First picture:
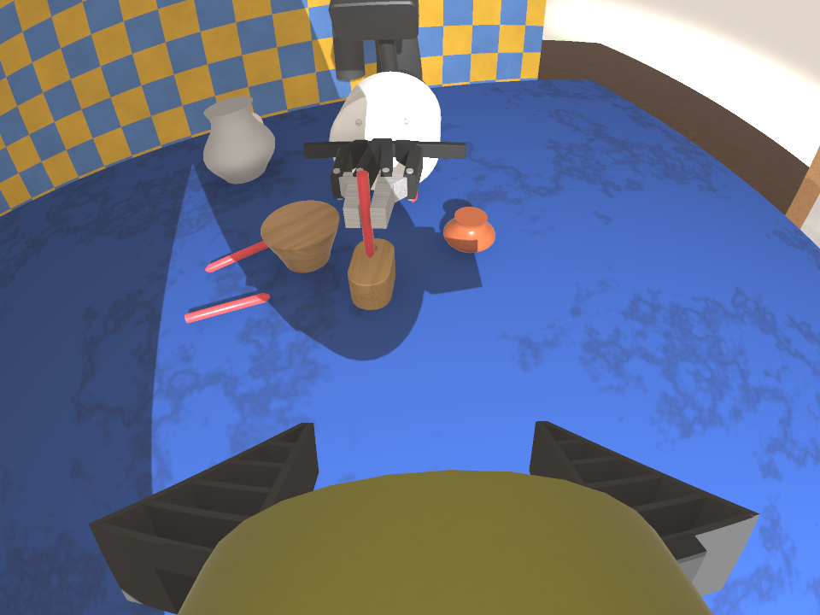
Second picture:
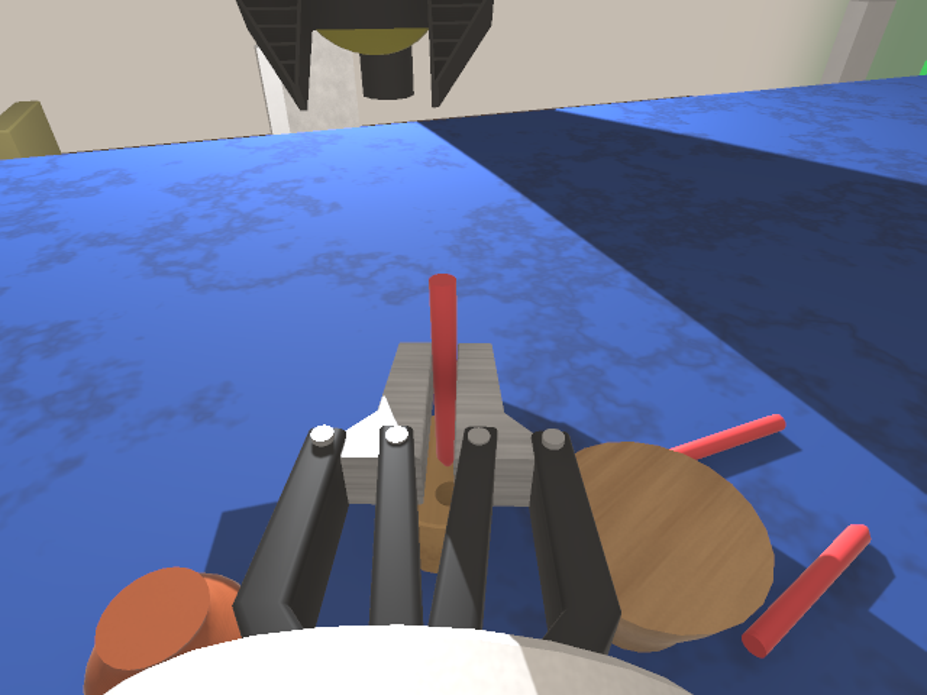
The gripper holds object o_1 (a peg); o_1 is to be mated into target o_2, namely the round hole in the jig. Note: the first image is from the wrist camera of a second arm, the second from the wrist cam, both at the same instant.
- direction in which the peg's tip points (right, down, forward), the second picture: [0.00, 0.82, 0.57]
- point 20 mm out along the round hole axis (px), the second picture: (449, 444)

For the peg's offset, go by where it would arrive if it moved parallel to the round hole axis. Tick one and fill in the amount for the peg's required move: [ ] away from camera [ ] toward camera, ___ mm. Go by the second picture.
Toward camera, 10 mm
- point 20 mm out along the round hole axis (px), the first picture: (368, 223)
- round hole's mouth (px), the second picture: (450, 493)
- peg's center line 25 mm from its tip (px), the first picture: (367, 225)
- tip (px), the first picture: (370, 256)
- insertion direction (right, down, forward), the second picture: [-0.01, 0.81, 0.58]
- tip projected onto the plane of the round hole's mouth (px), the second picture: (447, 467)
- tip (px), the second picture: (447, 463)
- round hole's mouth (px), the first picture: (370, 248)

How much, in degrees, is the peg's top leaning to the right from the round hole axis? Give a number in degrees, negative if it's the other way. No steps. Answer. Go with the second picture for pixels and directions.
-0.5
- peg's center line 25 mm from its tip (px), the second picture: (445, 399)
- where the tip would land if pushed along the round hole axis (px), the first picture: (370, 258)
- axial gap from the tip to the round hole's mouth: 1 mm
